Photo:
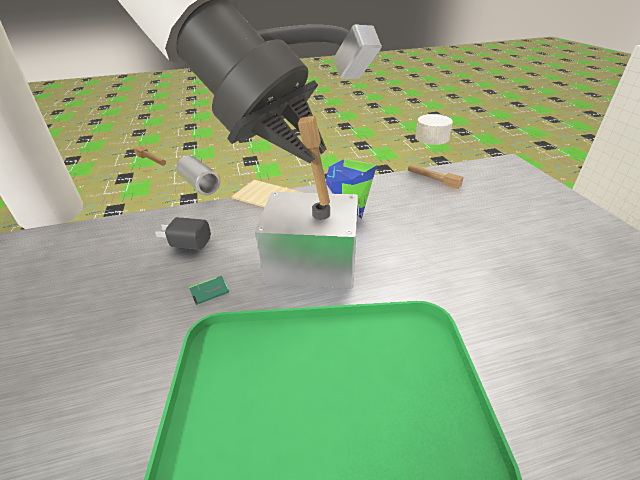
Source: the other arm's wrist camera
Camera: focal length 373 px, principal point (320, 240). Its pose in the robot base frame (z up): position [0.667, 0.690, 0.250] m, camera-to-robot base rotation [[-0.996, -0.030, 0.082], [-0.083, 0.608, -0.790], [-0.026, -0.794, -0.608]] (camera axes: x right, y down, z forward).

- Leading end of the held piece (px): (325, 202)
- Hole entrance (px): (321, 206)
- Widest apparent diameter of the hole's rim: 11 px
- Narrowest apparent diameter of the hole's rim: 6 px
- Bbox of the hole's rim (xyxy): [315, 203, 326, 209]
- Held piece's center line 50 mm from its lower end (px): (313, 149)
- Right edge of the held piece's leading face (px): (330, 201)
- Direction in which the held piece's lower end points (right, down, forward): [0.20, 0.81, 0.55]
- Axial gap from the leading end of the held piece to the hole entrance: 0.0042 m
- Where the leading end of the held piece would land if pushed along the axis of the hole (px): (325, 206)
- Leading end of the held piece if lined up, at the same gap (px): (320, 202)
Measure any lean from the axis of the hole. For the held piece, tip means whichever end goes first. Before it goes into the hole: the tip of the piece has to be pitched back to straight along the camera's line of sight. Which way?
Away from the lens
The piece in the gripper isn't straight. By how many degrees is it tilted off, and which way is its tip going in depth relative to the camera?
3°, tip toward the camera
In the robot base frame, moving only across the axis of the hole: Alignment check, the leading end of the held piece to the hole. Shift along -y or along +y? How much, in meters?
+y, 0.0001 m
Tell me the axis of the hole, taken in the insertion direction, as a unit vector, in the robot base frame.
[0.00, 0.00, -1.00]
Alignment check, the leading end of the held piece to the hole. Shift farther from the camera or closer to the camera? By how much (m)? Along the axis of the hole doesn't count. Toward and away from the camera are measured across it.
Farther, 0.0002 m
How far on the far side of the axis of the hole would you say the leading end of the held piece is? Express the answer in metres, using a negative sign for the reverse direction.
-0.0002
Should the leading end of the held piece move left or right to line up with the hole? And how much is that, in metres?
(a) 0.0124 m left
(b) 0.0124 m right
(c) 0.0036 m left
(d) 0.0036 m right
c
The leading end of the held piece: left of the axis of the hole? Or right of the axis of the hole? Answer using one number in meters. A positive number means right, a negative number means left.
0.0036
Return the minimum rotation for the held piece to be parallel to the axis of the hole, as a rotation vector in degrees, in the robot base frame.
[-2, -10, 0]
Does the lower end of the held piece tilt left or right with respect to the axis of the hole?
Right
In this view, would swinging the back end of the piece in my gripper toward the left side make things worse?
Yes
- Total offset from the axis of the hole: 0.0037 m
